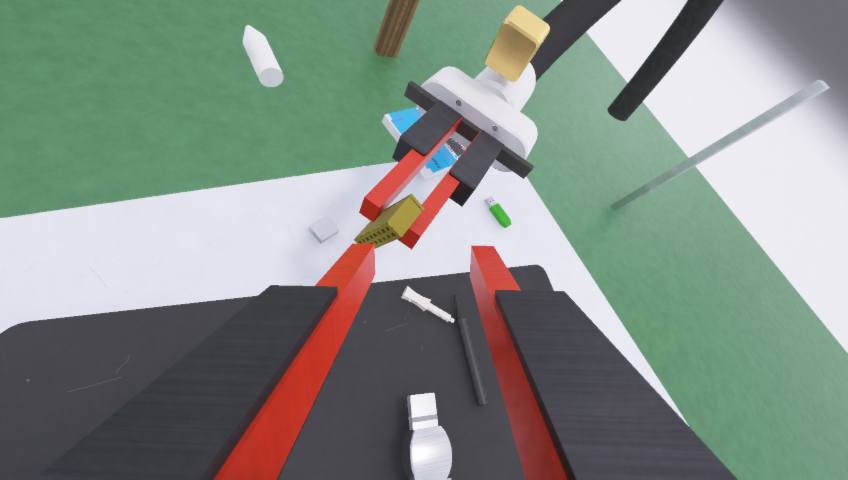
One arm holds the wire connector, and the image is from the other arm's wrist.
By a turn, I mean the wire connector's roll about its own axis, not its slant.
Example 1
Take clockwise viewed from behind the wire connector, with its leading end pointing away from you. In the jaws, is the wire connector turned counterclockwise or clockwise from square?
counterclockwise
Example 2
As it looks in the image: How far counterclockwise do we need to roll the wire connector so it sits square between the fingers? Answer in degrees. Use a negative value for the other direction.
22
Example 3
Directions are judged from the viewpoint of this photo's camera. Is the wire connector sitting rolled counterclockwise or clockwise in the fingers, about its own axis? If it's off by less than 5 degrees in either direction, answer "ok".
clockwise
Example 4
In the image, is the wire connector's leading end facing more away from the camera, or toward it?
toward
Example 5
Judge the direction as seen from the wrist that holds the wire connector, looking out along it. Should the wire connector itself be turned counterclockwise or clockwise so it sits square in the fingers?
clockwise
